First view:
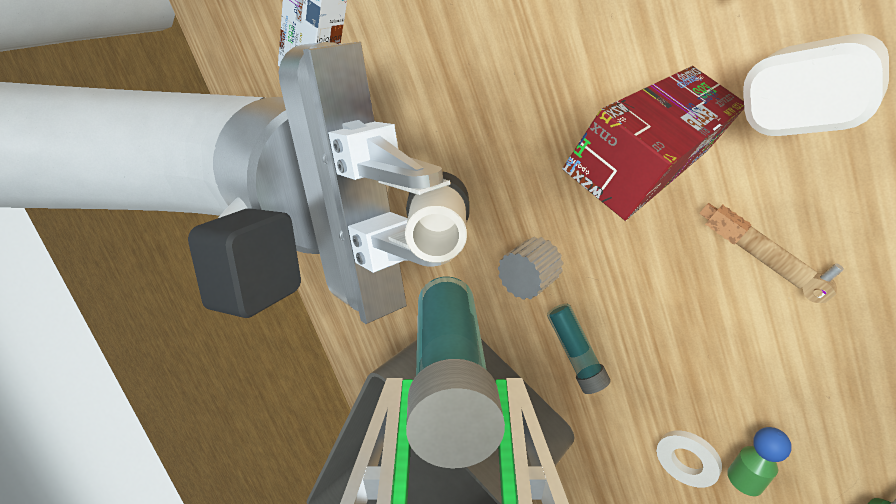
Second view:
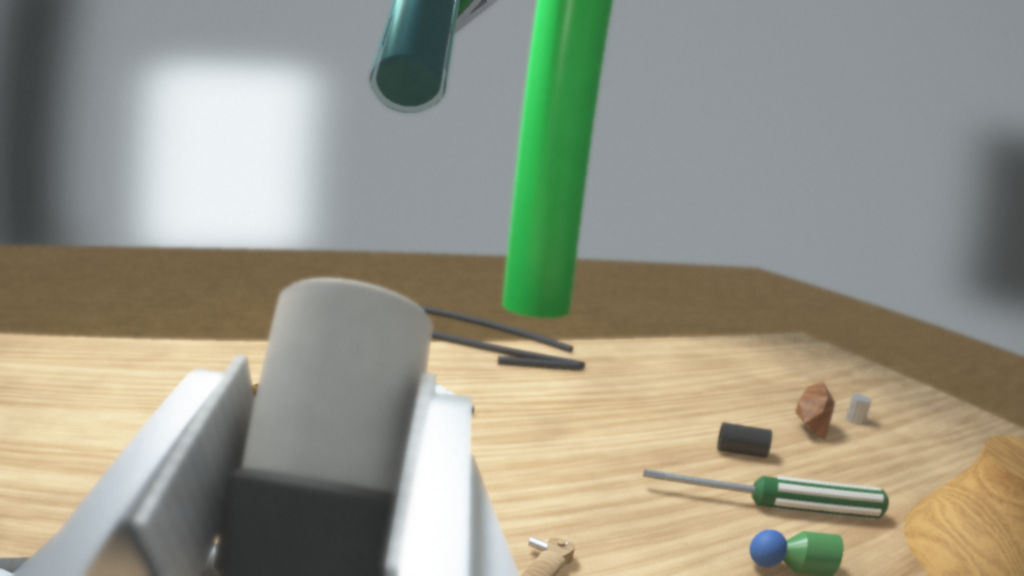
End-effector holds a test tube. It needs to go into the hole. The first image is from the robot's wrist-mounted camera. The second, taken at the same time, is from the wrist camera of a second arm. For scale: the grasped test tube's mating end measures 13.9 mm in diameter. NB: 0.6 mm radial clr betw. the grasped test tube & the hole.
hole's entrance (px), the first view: (435, 235)
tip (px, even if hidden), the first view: (445, 300)
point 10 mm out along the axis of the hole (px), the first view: (435, 248)
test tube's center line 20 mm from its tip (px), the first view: (449, 341)
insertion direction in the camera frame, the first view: [0.00, -0.42, 0.91]
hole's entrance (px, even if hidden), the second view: (355, 314)
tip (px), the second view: (406, 87)
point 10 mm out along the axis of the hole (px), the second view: (369, 247)
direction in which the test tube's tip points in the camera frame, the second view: [-0.02, 0.87, -0.49]
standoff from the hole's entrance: 45.5 mm
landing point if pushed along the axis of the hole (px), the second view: (351, 325)
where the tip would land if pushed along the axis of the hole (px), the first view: (447, 230)
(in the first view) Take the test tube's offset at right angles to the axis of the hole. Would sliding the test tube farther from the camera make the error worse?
No
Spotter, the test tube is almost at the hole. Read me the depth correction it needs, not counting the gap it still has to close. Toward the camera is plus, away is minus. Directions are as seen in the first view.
-2.0 mm
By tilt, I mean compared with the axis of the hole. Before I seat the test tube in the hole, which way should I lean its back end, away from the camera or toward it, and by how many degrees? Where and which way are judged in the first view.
Away from the camera, by 3.3 degrees.
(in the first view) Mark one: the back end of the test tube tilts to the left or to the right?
right
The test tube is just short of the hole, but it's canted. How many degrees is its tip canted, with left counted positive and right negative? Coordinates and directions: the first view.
+2.6°
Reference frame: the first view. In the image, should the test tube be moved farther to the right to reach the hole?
No
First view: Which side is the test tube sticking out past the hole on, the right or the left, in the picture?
right
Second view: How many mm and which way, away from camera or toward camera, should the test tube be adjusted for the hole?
4.3 mm toward the camera.
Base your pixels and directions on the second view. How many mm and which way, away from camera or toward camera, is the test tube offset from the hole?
4.3 mm away from the camera.
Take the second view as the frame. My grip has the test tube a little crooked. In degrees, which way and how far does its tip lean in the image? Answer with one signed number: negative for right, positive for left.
-1.9°
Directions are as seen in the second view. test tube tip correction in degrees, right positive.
-1.9
